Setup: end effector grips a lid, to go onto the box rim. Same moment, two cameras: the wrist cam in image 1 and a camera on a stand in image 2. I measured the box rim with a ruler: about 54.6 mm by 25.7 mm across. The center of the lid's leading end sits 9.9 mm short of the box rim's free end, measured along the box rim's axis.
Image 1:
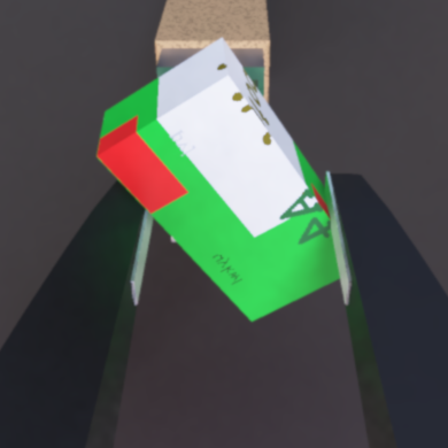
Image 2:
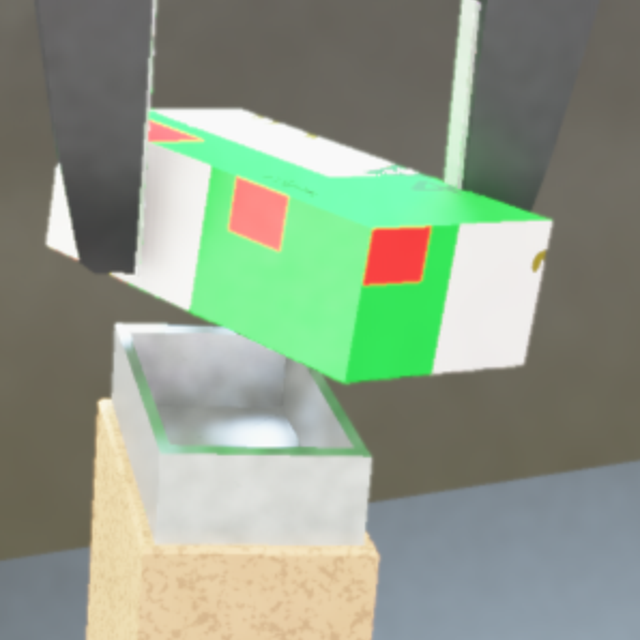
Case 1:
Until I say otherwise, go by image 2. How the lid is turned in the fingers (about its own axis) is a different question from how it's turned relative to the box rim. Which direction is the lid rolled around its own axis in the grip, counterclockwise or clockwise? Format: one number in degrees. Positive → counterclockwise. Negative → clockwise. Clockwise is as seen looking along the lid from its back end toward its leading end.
32
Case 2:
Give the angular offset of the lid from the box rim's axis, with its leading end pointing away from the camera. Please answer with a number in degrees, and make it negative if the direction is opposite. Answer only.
-1
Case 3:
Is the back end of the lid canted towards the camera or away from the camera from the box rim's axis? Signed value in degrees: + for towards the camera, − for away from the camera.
-1
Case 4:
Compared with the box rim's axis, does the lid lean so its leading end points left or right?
left
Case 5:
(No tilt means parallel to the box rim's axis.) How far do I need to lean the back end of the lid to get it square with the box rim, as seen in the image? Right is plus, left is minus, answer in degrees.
-5°
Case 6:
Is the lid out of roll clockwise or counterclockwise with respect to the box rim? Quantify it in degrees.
32° counterclockwise
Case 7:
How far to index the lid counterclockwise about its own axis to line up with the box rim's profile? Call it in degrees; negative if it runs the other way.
-32
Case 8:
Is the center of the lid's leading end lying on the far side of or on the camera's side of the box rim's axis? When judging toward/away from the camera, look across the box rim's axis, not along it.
far side
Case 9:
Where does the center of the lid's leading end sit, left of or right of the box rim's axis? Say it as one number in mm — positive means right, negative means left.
4.8
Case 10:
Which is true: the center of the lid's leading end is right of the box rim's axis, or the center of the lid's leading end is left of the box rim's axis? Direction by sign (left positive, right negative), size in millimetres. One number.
-4.8
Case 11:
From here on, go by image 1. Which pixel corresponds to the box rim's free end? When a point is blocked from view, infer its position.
x=213, y=163
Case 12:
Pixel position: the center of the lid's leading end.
x=235, y=168
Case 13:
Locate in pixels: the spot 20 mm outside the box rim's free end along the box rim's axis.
x=210, y=209
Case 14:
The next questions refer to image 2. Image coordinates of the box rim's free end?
x=233, y=385
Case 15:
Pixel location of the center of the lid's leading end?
x=276, y=303
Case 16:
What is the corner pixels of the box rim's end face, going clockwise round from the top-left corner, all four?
x=115, y=324, x=294, y=328, x=371, y=457, x=160, y=453
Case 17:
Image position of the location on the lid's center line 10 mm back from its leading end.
x=288, y=230
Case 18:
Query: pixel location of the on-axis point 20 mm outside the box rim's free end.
x=243, y=237
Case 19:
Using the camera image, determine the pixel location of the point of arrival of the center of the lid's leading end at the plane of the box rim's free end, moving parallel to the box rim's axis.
x=270, y=374
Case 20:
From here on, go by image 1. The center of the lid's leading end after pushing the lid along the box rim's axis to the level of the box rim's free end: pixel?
x=235, y=147
